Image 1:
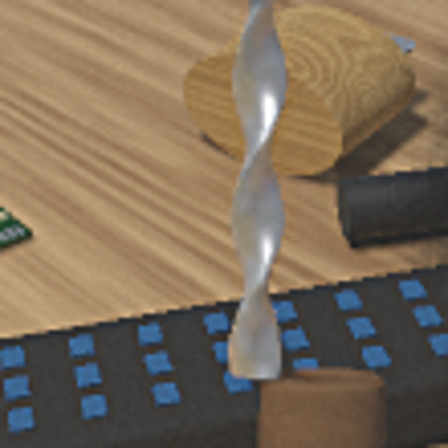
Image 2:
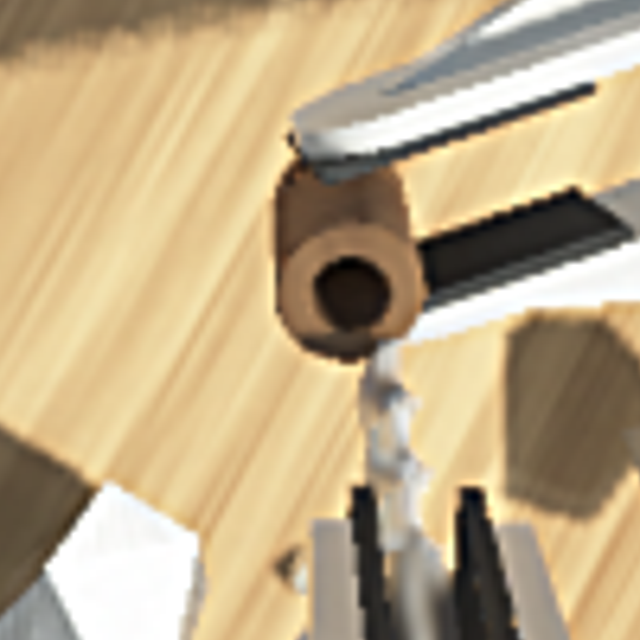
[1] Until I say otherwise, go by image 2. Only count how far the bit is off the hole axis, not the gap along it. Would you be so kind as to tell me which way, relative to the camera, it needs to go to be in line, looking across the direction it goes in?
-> Toward the camera
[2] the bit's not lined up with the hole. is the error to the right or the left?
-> to the right
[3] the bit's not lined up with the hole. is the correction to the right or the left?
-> to the left
